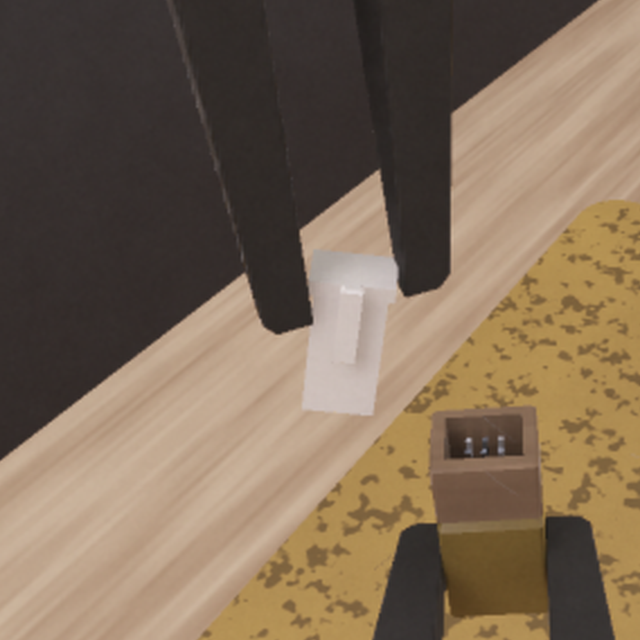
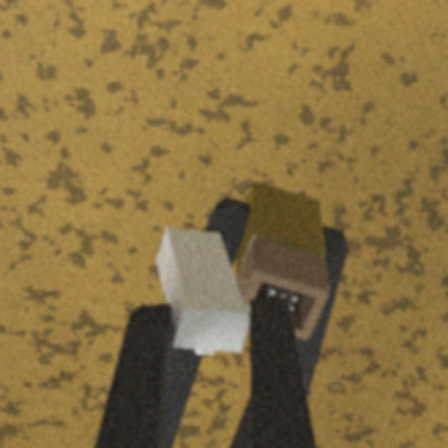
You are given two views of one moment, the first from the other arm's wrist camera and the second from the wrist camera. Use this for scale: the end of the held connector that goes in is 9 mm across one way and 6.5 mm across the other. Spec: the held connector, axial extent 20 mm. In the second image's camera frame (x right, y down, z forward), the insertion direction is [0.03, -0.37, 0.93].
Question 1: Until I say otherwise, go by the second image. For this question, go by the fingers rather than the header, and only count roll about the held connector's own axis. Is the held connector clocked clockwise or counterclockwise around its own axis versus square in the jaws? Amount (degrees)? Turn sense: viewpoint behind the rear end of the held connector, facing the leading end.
Clockwise, 20°
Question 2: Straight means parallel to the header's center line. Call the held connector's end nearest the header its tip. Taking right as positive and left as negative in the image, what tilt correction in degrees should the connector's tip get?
14°
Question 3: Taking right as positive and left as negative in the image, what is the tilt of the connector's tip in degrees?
-14°
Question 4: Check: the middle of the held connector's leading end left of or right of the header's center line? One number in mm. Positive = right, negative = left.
-16
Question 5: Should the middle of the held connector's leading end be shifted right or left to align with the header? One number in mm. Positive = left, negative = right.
-16
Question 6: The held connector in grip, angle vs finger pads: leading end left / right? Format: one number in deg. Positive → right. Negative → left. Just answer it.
-12
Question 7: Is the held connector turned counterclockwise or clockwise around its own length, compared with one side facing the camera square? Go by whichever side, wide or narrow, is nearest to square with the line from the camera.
Clockwise
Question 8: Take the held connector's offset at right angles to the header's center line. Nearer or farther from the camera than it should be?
nearer
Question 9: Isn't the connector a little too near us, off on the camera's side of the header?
Yes
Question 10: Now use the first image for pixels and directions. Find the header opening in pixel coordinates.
(483, 436)
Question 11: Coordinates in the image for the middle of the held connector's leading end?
(338, 397)
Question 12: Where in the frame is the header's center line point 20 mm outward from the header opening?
(469, 309)
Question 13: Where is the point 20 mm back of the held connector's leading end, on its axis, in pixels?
(354, 270)
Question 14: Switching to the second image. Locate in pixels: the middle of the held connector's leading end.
(187, 245)
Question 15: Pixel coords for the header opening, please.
(281, 306)
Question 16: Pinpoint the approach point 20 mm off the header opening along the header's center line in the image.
(285, 393)
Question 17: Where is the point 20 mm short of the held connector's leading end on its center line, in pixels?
(212, 329)
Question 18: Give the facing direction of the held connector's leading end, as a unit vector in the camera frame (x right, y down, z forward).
[-0.21, -0.38, 0.90]
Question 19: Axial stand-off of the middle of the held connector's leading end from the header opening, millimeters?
1 mm
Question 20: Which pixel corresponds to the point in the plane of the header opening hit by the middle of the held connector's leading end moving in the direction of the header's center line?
(188, 241)
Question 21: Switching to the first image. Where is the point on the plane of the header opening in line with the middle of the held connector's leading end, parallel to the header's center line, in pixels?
(340, 405)
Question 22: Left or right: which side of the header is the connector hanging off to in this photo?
left
